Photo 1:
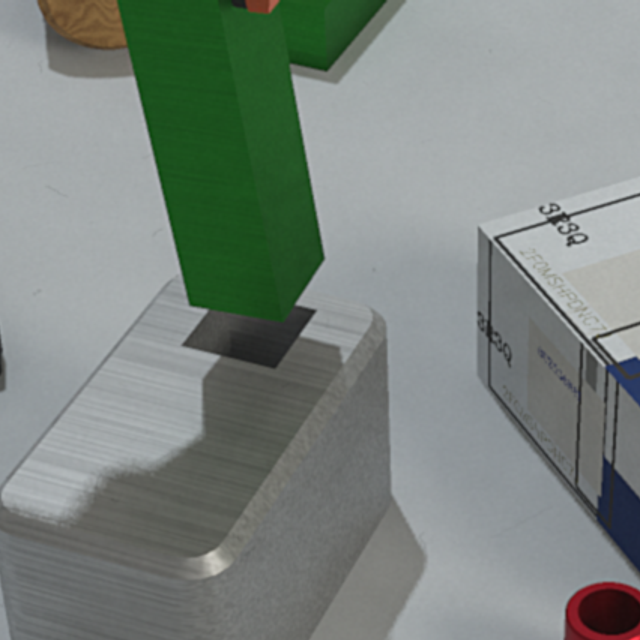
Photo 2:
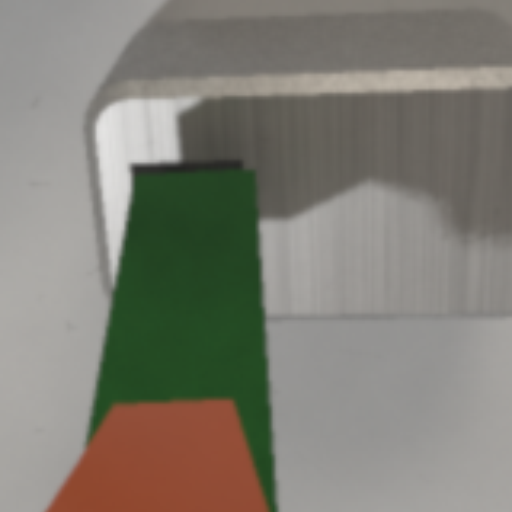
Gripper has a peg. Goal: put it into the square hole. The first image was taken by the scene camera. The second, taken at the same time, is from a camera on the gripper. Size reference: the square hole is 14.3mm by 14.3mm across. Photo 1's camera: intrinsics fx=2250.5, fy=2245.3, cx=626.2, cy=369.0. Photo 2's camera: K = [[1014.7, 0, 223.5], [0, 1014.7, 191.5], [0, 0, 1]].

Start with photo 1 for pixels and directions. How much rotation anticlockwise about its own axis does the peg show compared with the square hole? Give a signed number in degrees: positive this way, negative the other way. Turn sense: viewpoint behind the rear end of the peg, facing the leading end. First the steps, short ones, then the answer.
Across its leading end, its midline runs from [211, 274] to [304, 290]
Matched to the square hole, that would run from [211, 274] to [304, 290]
So it's rolled about 0°
Final answer: 0
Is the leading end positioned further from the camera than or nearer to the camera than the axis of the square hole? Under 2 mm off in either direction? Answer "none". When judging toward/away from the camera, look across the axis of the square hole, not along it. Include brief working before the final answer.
Photo 1: leading end at [257, 282], square hole at [250, 327]
Photo 2: leading end at [199, 225], square hole at [189, 213]
Let g be the gap along the axis, d the offset away from photo 1's camera, and s the offset to the right in photo 1
s ≈ 1.5 mm
In photo 1 it looks 6.1 mm out along the axis: 0.79 g + 0.62 d = 6.1
In photo 2 it looks 1.4 mm across the axis (right is positive): -0.71 d - 0.71 s = 1.4
Solving: g = 10.4 mm, d = -3.5 mm
Final answer: Nearer
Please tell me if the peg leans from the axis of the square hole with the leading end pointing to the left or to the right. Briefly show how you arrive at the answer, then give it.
Leading end at [257, 282]
30 mm back along its center line: [219, 100]
If it were straight, that would be at [244, 95]
The difference has a component of 24.7 px to the left
At about 7.93 px/mm, that's 24.7 / 7.93 = 3.1 mm
Its rear end leans asin(3.1 / 30) = 6° that way, so its leading end points to the right
Final answer: Right
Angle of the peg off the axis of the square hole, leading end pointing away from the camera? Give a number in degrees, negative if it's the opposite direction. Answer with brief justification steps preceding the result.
If it were straight, the peg would be seen about 53° from end-on
It's seen about 52° from end-on
Its rear end leans 53 - 52 = 1° nearer to the camera, so its leading end points further from the camera
Final answer: 1
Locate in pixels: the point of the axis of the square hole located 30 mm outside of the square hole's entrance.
[236, 149]
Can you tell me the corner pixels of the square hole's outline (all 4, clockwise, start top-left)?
[225, 288], [317, 310], [275, 369], [180, 345]
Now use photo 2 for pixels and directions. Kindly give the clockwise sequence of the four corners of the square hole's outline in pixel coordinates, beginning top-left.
[129, 163], [242, 160], [247, 262], [139, 264]
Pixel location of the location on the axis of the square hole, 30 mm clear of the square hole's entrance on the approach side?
[159, 332]
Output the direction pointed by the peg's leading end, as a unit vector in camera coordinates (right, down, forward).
[0.00, -0.45, 0.89]
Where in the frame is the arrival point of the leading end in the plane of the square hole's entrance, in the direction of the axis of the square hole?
[206, 191]
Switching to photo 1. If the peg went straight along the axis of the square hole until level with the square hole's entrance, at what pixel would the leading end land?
[262, 342]
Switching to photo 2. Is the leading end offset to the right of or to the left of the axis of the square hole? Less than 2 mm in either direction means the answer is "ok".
ok
